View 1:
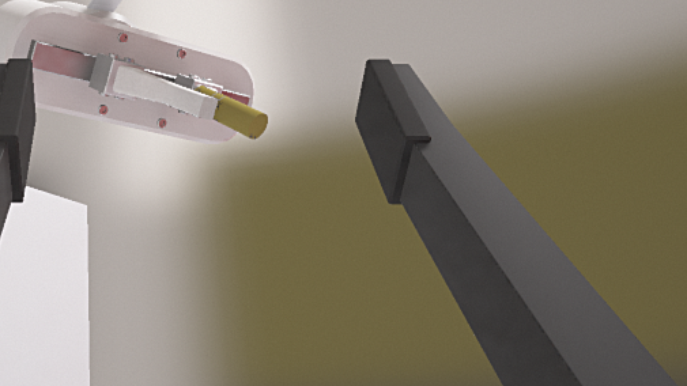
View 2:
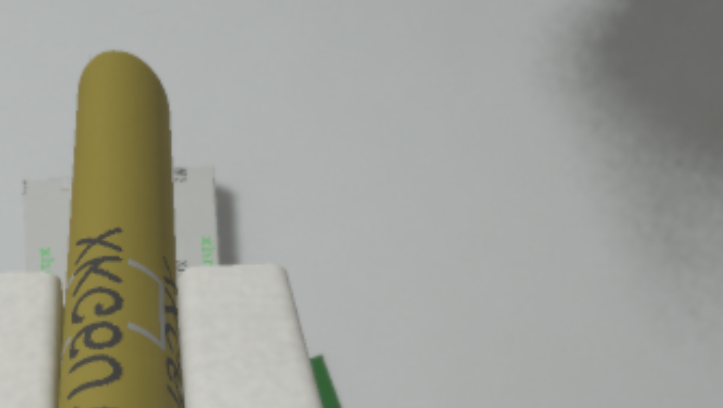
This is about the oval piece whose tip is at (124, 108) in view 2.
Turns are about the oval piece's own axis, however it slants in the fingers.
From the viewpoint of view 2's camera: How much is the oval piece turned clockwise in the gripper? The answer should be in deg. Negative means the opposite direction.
-17

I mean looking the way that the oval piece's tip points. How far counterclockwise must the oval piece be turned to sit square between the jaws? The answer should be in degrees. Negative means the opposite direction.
-17

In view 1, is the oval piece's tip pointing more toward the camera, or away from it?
toward

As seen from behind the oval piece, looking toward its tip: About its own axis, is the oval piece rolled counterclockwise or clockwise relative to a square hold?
counterclockwise

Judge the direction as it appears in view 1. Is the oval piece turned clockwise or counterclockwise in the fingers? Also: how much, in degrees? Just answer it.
clockwise, 17°
